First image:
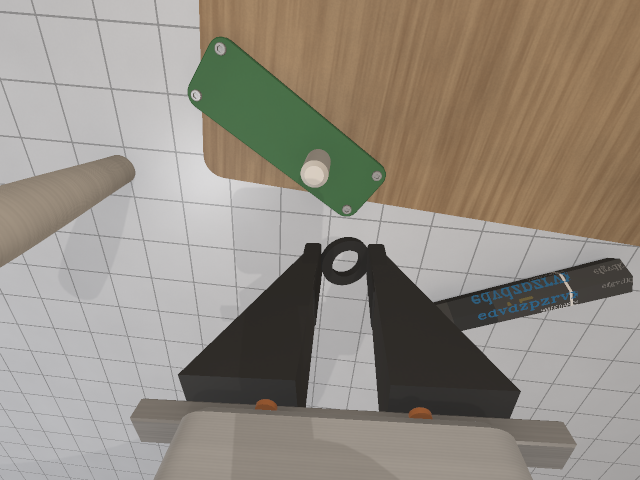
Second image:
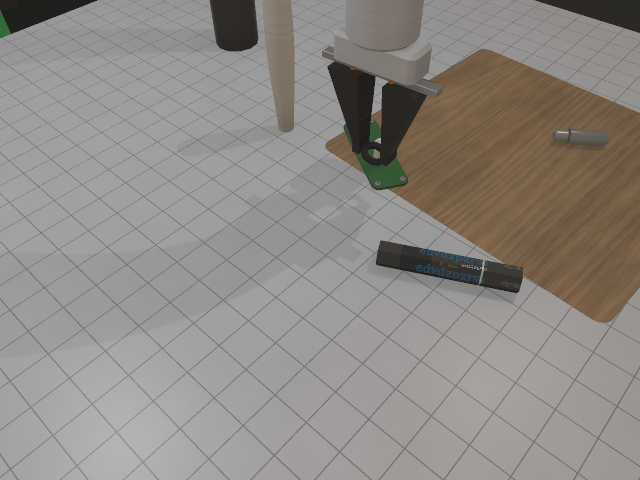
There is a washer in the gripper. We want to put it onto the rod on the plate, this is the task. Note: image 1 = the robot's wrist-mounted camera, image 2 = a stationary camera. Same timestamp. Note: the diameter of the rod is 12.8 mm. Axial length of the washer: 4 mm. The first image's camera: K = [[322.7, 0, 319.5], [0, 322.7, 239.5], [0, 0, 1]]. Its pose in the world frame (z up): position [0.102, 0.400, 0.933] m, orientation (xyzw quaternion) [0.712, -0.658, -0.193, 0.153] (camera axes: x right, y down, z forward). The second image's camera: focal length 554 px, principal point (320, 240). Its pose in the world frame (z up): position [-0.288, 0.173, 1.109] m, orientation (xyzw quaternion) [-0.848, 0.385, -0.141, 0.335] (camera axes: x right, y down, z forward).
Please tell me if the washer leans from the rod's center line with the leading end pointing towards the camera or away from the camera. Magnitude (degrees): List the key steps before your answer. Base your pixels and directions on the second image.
Leading end at (373, 155)
10 mm back along its center line: (377, 147)
If it were straight, that would be at (374, 145)
The difference has a component of 1.2 px towards the camera
At about 0.73 px/mm, that's 1.2 / 0.73 = 1.6 mm
Its tail end leans asin(1.6 / 10) = 9° that way, so its leading end points away from the camera
Answer: away, 9°

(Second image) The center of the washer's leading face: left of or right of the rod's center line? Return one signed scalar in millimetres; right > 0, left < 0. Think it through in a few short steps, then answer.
Leading end at (373, 155), rod at (381, 140)
Gap along the axis ≈ 12.9 mm
Pushed straight on, it lands at (373, 166)
Its miss has a component of 6.6 px left
Scale that way ≈ 1.11 px/mm
Offset = 6.6 / 1.11 = 5.9 mm
Answer: -5.9

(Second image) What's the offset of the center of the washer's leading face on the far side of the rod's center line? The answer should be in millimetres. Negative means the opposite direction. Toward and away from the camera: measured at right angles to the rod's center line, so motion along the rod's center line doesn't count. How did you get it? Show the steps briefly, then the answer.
The second image: leading end at (373, 155), rod at (381, 140)
The first image: leading end at (344, 259), rod at (314, 175)
Let g be the gap along the axis, d the offset away from the second image's camera, and s the offset to the right in the second image
s ≈ -6.0 mm
In the second image it looks -12.7 mm out along the axis: 0.8 g + 0.6 d = -12.7
In the first image it looks 32.2 mm out along the axis: 0.3 g - 0.63 d - 0.71 s = 32.2
Solving: g = 12.8 mm, d = -38.2 mm
Answer: -38.2
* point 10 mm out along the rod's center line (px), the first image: (311, 182)
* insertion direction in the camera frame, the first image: [0.07, -0.47, 0.88]
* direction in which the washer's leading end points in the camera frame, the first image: [-0.25, -0.46, 0.85]
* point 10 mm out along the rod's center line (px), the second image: (382, 131)
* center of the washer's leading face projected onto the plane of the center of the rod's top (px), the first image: (344, 245)

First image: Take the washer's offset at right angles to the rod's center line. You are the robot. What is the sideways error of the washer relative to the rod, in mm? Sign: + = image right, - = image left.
+18.1 mm

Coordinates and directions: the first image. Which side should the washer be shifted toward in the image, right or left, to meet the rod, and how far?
Left, 18.1 mm
